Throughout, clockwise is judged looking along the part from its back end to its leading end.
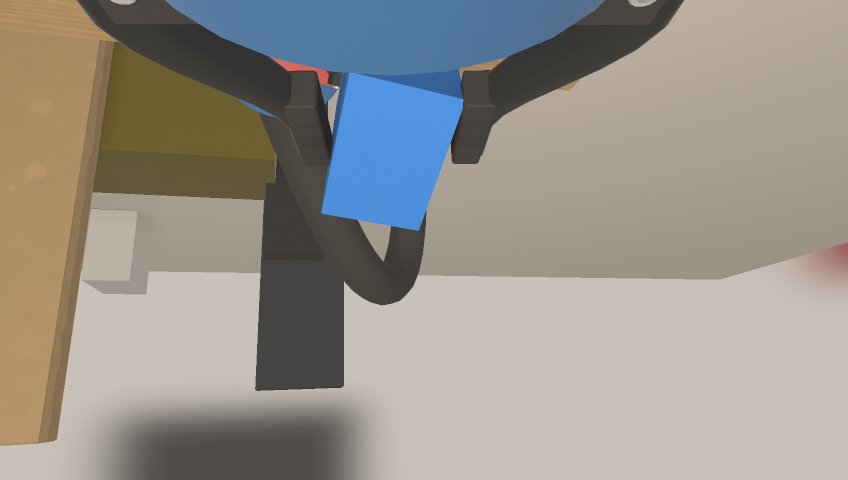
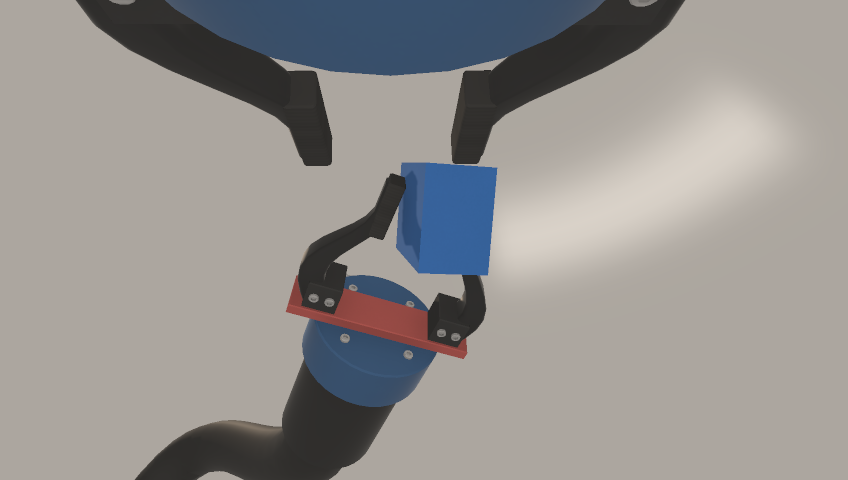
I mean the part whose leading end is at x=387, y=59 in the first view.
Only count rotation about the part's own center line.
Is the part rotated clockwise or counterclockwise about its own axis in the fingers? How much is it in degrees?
Clockwise, 15°
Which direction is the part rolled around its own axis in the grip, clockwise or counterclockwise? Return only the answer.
Clockwise
